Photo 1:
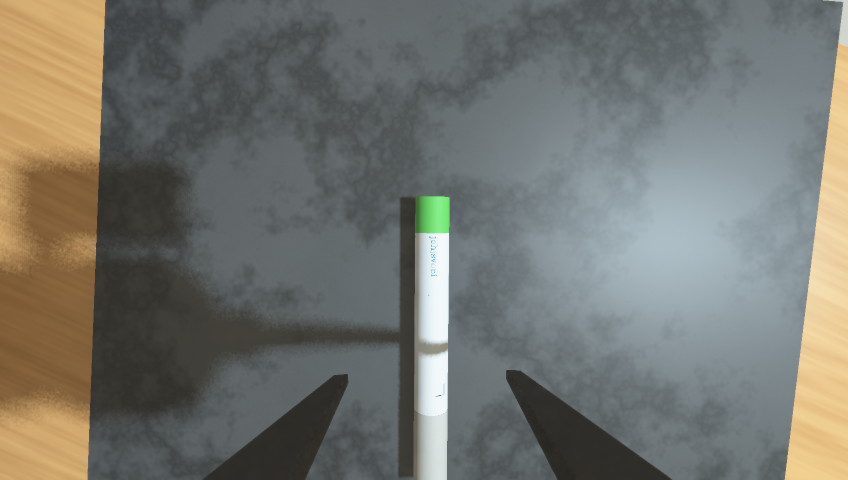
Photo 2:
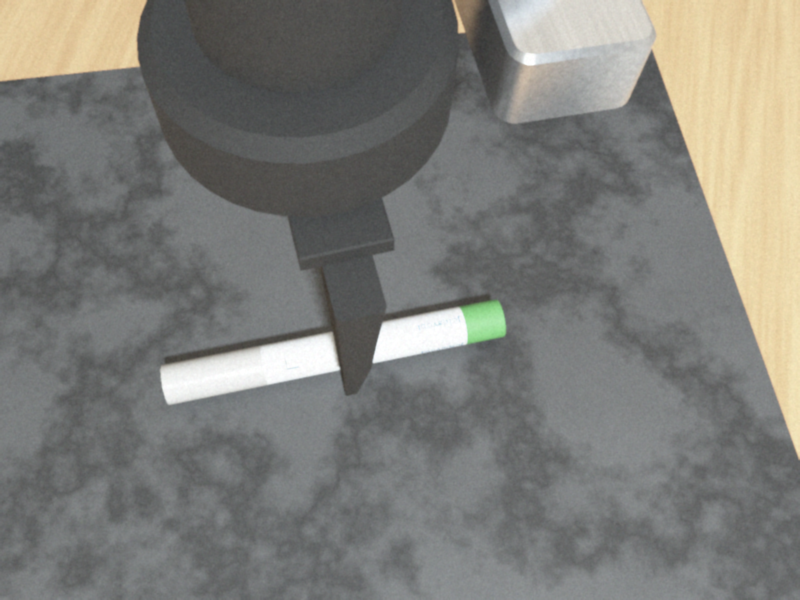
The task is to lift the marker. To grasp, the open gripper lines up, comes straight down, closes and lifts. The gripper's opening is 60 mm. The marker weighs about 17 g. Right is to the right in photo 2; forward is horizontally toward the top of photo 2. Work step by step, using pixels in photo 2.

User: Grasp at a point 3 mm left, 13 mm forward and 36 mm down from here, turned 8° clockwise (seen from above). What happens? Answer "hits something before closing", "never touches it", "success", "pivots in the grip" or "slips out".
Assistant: Open fingertips: [322, 256] and [334, 386]
Their height above the table: 7 mm
Way in: clear.
The fingers overlap it by 10 mm from their tips.
Width at the pads: 15 mm
Once gripped, the pads press on it head-on.
Weight: about 17 g
Center of mass: [335, 350], 2 mm horizontally from the middle of where it's gripped
The pads can hold that.
Answer: success
